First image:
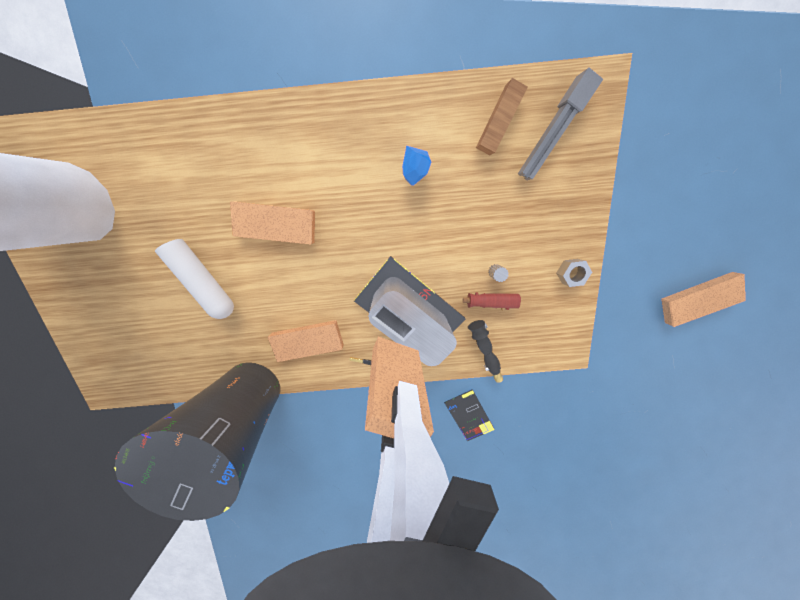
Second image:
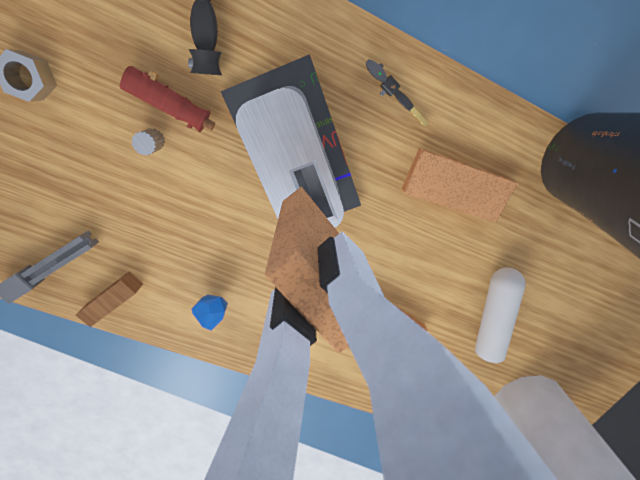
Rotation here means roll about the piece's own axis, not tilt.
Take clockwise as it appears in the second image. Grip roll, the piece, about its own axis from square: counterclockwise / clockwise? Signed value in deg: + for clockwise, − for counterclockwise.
6

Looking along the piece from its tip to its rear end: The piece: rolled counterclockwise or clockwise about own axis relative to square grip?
counterclockwise
